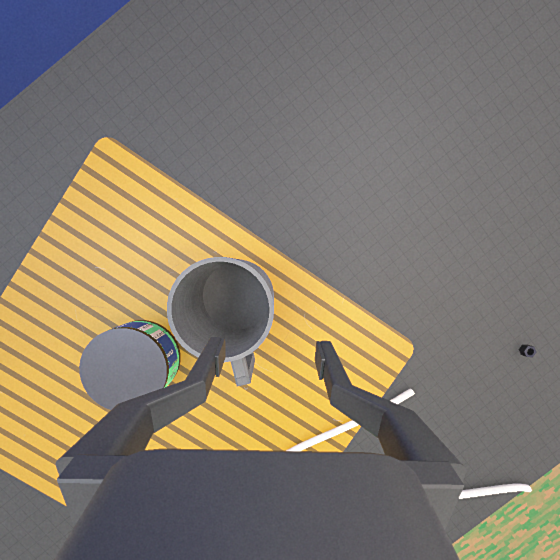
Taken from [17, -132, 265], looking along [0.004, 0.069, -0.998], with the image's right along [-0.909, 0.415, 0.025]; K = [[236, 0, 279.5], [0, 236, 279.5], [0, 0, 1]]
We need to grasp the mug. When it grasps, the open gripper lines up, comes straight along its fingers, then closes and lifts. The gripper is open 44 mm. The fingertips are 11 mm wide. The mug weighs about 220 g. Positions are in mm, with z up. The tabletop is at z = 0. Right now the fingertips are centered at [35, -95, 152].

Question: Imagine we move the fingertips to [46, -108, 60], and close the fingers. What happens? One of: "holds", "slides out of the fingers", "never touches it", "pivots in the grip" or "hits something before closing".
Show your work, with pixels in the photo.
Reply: Open fingertips: [229, 301] and [279, 303]
Their height above the table: 60 mm
Way in: clear.
The fingers overlap it by 27 mm from their tips.
Width at the pads: 4 mm
Once gripped, the pads press on it about 10° from head-on.
Weight: about 220 g
Center of mass: [233, 306]
The pads can hold that.
Answer: holds
